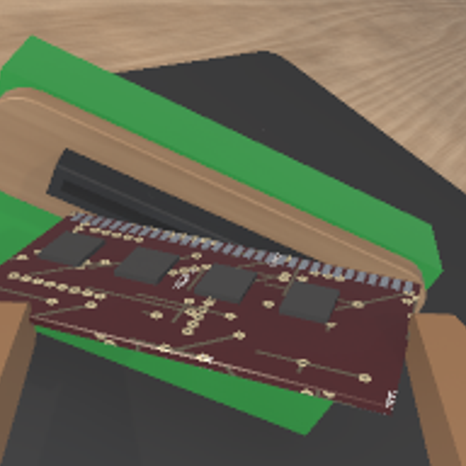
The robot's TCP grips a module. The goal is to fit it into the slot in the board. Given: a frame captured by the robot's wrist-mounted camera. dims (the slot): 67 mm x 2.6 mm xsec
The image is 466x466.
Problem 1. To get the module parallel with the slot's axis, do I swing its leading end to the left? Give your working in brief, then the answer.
Leading end at (236, 248)
30 mm back along its center line: (172, 333)
If it were straight, that would be at (220, 362)
The difference has a component of 52.1 px to the left
At about 6.78 px/mm, that's 52.1 / 6.78 = 7.7 mm
Its tail end leans asin(7.7 / 30) = 15° that way, so its leading end points to the right
Answer: Yes
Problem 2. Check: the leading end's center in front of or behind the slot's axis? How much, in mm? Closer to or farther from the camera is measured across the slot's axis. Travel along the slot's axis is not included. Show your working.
Leading end at (236, 248), slot at (222, 254)
Gap along the axis ≈ 9.5 mm
Pushed straight in, it lands at (240, 221)
Its miss has a component of 35.9 px toward the viewer
Scale that way ≈ 4.29 px/mm
Offset = 35.9 / 4.29 = 8.4 mm
Answer: In front, 8.4 mm
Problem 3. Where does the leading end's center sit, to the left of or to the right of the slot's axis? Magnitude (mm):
Right, 2.5 mm
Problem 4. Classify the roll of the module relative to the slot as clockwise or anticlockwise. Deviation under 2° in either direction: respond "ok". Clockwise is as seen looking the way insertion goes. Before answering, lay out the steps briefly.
Across its leading end, its midline runs from (79, 215) to (413, 285)
Matched to the slot, that would run from (88, 155) to (386, 342)
So it's rolled about 23° anticlockwise
Answer: Anticlockwise
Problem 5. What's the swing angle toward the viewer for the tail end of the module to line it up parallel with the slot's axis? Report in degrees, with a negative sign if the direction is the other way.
-6
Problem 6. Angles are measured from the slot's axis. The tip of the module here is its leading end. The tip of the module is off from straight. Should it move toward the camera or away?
toward
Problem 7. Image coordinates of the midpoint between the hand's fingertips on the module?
(221, 323)
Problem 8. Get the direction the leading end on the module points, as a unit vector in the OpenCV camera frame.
[0.32, -0.47, 0.82]
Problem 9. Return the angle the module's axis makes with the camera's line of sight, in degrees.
31°
